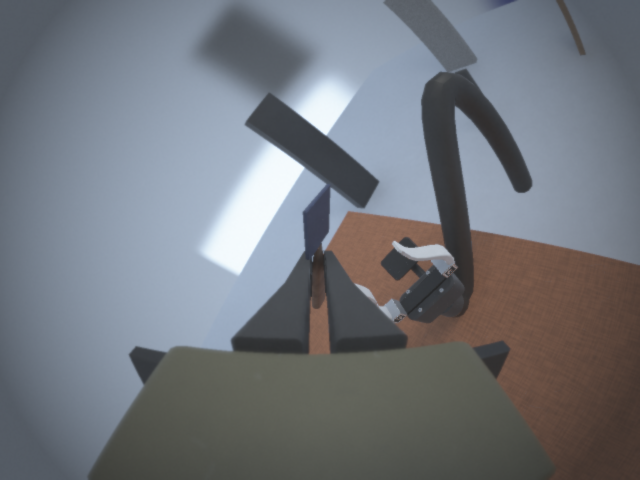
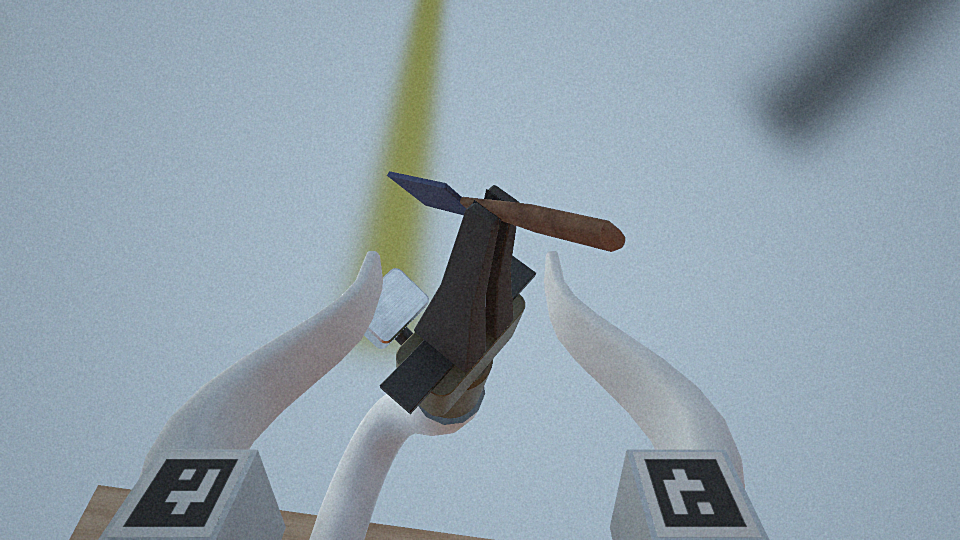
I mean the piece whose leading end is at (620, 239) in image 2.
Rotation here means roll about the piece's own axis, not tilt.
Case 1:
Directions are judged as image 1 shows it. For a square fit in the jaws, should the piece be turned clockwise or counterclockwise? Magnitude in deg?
Counterclockwise, 27.1°

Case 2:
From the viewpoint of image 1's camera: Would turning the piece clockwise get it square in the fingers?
No

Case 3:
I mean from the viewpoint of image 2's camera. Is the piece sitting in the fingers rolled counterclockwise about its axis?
Yes

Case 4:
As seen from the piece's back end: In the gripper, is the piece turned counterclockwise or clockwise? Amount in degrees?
Clockwise, 27.1°
